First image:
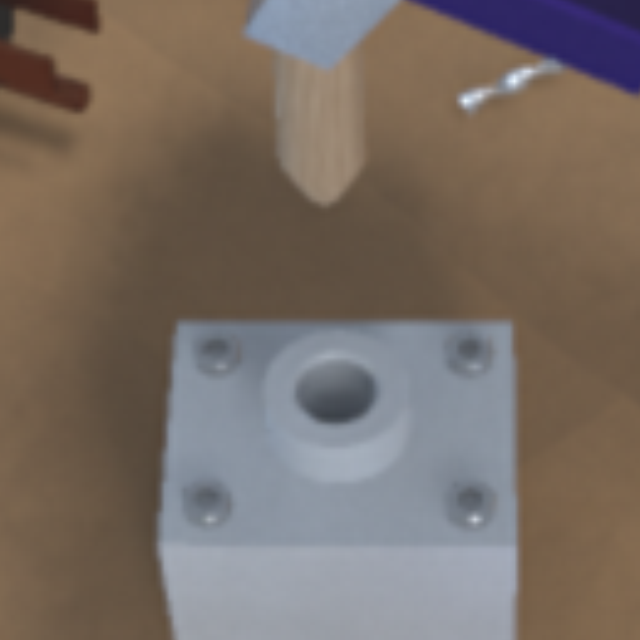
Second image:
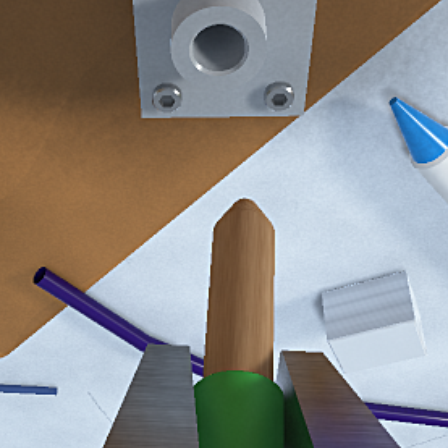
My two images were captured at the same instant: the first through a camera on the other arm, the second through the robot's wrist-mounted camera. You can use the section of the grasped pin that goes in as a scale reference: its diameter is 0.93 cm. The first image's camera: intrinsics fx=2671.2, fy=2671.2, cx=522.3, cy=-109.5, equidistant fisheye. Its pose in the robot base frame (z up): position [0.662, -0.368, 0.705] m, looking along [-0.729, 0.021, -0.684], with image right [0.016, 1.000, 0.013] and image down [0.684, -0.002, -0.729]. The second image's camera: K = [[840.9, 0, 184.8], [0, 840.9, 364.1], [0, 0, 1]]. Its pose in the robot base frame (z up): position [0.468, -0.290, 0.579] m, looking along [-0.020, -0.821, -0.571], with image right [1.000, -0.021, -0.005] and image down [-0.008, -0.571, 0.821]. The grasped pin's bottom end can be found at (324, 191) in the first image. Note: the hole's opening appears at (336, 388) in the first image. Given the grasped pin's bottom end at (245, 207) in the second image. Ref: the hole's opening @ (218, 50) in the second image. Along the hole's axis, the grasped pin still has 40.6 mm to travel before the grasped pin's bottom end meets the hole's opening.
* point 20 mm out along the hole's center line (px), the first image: (329, 285)
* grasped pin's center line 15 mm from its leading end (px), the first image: (320, 91)
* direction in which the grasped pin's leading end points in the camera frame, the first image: [-0.02, 0.77, 0.63]
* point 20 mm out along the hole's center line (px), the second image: (221, 122)
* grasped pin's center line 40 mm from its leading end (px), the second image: (235, 430)
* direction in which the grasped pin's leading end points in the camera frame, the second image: [0.07, -0.82, 0.57]
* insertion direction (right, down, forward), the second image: [0.01, -0.82, 0.57]
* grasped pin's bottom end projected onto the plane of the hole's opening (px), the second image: (237, 47)
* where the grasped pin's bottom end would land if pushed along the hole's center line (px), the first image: (339, 410)

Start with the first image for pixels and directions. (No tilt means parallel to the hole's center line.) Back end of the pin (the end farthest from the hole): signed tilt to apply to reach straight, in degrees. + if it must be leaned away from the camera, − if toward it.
-4°

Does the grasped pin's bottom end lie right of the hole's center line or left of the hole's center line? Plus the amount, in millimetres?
right, 0.2 mm

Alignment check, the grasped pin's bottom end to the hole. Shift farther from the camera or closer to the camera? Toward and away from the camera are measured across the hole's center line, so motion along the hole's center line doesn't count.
farther

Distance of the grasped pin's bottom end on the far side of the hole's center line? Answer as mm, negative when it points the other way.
-3.3
